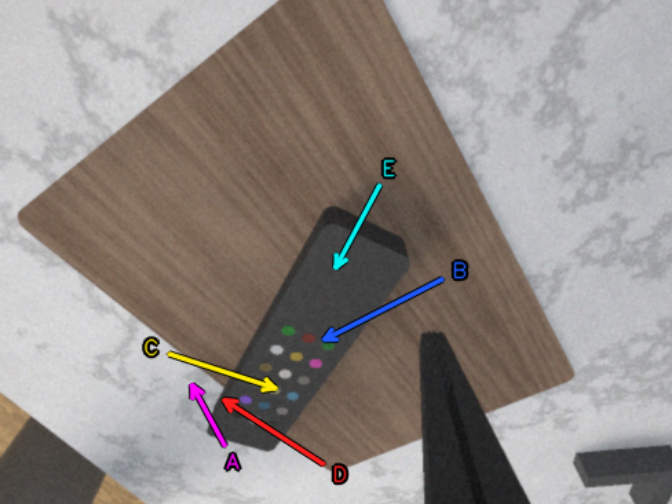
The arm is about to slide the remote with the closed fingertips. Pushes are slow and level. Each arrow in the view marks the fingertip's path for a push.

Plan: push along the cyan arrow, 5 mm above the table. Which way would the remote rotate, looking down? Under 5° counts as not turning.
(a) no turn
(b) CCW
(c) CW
a
